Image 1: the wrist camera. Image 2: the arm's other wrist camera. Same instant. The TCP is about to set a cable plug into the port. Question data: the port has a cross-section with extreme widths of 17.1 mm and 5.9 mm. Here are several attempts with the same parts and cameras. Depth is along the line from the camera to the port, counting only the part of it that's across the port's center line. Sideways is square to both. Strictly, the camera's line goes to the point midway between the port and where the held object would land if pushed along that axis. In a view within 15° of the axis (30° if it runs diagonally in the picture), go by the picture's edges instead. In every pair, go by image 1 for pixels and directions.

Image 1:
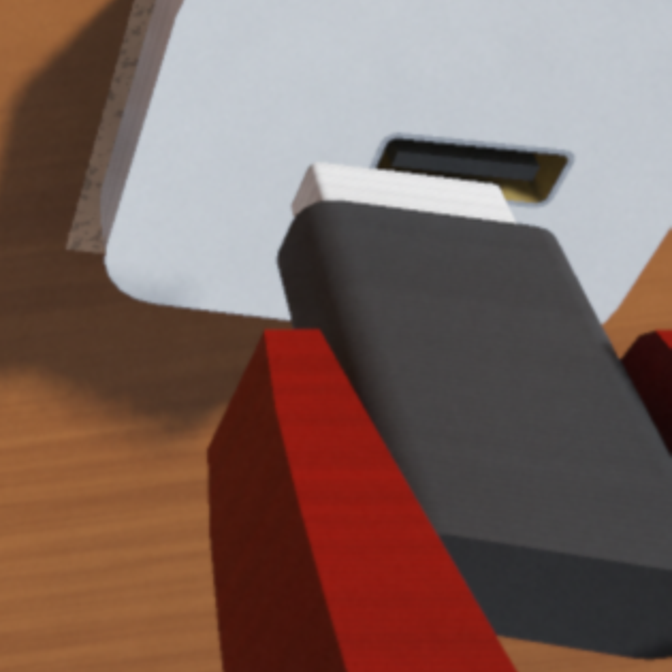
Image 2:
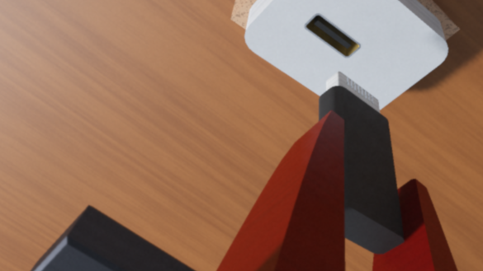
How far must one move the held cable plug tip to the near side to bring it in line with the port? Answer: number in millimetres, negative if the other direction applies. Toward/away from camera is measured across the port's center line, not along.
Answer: -9.9
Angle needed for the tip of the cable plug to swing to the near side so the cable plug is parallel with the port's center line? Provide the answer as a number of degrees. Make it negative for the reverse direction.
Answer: 0
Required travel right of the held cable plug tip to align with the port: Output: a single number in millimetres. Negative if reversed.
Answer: 6.6
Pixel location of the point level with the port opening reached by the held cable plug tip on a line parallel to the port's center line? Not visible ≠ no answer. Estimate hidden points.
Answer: (364, 125)
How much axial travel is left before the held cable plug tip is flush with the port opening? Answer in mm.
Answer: 12.9 mm

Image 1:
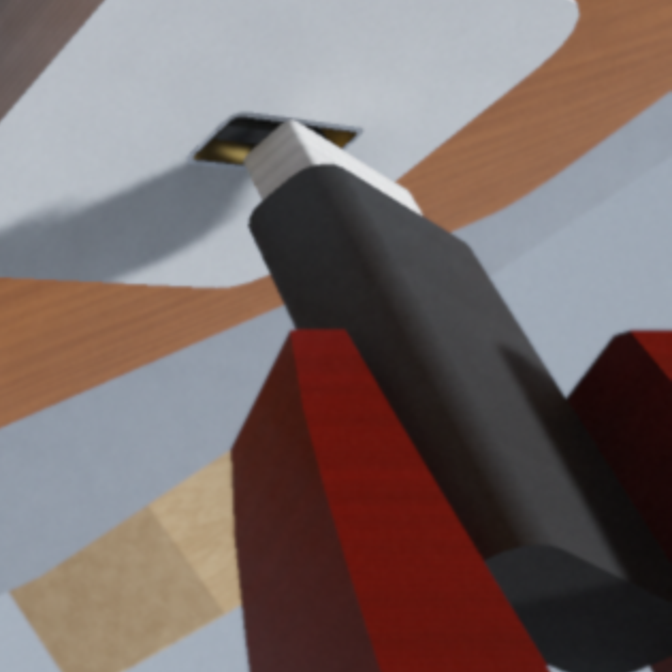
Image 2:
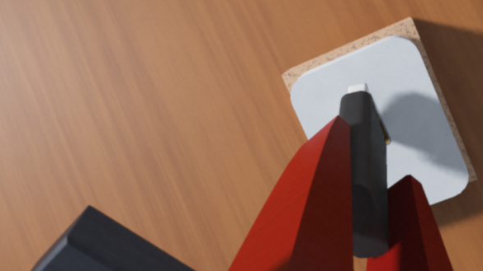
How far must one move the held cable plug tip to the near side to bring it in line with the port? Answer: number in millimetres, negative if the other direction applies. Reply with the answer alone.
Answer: 4.6
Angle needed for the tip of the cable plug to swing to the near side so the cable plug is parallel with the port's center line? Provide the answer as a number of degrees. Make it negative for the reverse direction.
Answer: 20
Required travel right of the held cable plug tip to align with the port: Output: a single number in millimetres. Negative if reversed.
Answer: -2.1
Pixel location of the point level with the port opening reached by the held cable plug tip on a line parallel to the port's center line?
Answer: (310, 151)
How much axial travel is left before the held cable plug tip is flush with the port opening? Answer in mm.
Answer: 3.0 mm

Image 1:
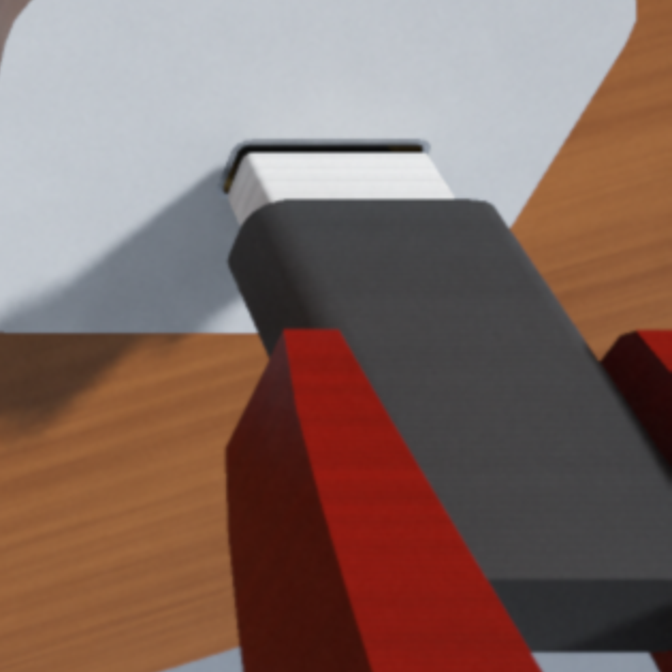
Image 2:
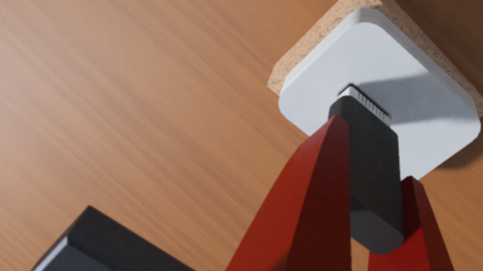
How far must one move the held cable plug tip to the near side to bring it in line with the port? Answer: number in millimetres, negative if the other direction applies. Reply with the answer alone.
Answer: 0.0
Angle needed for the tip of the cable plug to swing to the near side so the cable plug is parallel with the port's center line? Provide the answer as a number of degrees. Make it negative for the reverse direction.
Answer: 0
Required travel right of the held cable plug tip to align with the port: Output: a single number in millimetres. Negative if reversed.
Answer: 0.0
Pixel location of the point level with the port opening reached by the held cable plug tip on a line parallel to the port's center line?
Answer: (321, 169)
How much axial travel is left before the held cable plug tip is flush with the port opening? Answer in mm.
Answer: 1.0 mm

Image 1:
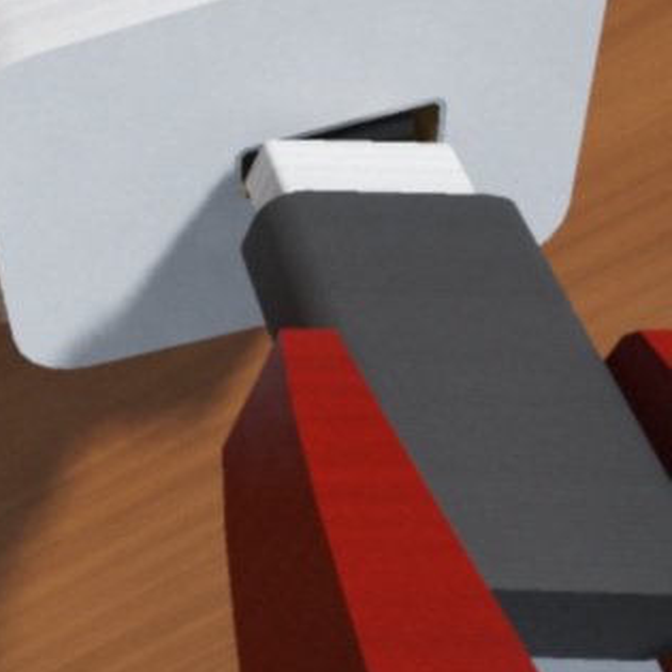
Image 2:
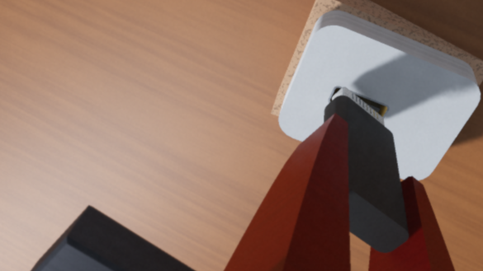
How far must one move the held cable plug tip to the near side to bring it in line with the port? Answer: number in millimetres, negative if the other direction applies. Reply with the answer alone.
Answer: -0.1
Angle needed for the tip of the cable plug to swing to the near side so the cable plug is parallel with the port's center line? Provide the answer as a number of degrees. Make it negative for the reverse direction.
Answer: -1
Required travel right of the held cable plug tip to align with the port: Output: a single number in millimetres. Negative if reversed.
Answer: 0.0
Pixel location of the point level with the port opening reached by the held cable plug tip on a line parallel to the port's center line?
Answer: (338, 151)
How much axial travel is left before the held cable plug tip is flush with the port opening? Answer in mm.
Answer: 2.0 mm

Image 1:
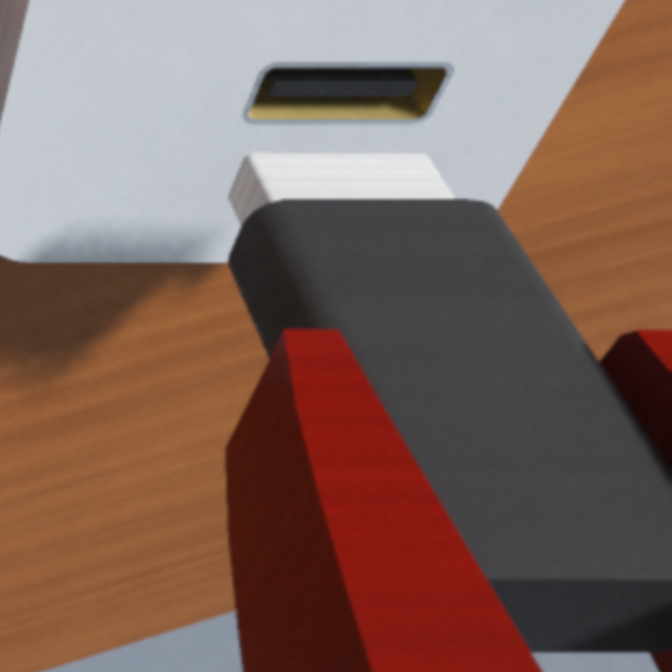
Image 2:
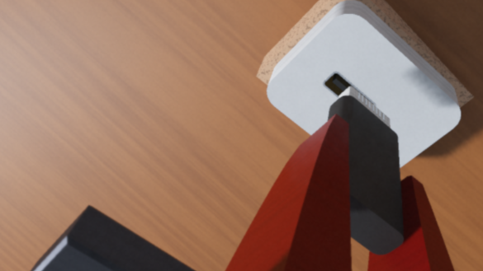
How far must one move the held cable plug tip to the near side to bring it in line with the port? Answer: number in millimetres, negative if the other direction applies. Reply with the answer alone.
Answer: 0.5
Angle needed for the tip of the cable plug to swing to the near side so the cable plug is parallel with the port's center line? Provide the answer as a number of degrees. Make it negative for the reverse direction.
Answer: 0
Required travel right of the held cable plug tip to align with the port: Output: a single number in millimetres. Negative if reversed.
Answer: 4.9
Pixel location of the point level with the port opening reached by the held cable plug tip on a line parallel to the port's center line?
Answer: (296, 124)
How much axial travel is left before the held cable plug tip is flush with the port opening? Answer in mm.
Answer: 8.0 mm
